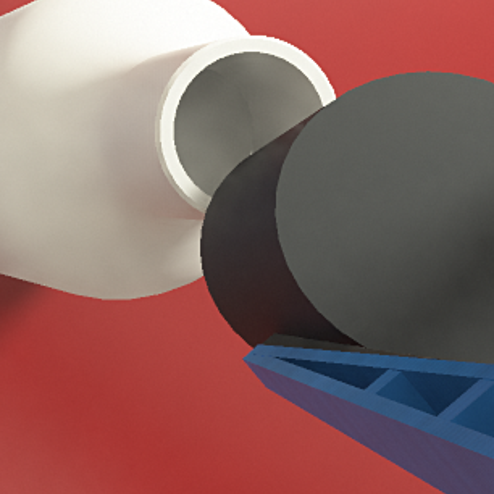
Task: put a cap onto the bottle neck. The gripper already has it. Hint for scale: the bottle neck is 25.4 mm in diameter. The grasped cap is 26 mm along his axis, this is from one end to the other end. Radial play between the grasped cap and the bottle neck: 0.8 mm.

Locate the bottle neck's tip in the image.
(249, 129)
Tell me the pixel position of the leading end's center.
(331, 254)
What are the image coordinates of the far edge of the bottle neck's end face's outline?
(338, 131)
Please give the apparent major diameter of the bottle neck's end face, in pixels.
183
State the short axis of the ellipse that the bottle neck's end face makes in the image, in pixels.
176
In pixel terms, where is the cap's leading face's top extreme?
(326, 134)
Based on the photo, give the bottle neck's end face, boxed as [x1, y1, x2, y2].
[160, 38, 338, 219]
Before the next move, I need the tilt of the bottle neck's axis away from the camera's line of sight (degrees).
29
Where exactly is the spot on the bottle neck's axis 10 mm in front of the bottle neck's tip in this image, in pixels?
(293, 126)
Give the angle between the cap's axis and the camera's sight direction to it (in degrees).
24
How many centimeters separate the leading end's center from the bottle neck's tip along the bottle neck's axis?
0.8 cm
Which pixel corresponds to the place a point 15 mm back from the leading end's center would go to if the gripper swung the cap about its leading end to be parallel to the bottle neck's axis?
(413, 263)
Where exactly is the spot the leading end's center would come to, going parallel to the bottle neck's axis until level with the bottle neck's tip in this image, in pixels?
(295, 250)
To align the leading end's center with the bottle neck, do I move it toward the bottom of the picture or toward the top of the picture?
up
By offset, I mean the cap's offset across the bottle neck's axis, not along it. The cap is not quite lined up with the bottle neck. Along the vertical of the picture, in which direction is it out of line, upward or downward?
Downward
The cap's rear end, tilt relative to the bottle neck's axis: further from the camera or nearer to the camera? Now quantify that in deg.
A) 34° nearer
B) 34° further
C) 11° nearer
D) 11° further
C
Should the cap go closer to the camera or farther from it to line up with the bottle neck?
Closer
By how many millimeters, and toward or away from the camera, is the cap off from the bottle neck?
7 mm away from the camera.
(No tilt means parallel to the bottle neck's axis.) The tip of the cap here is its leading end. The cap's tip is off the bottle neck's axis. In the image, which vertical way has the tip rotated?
Down
